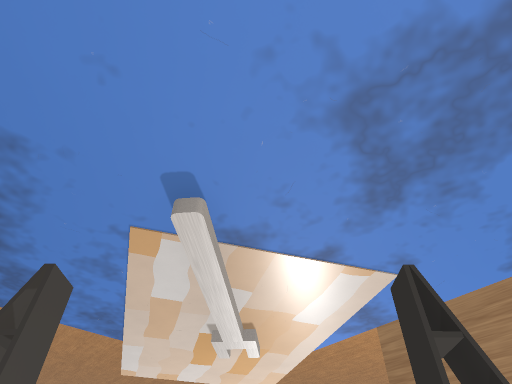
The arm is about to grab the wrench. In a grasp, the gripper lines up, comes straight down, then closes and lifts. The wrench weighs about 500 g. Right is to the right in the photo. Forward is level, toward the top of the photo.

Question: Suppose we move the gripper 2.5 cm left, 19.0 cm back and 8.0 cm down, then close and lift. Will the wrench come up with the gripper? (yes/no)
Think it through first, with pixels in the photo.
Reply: Open fingertips: [158, 308] and [279, 309]
Their height above the table: 0.8 cm
Way in: clear.
The fingers overlap it by 0.4 cm from their tips.
Width at the pads: 2.0 cm
Once gripped, the pads press on it head-on.
Weight: about 500 g
Center of mass: [223, 306], 0.2 cm horizontally from the middle of where it's gripped
The pads can hold that.
Answer: yes
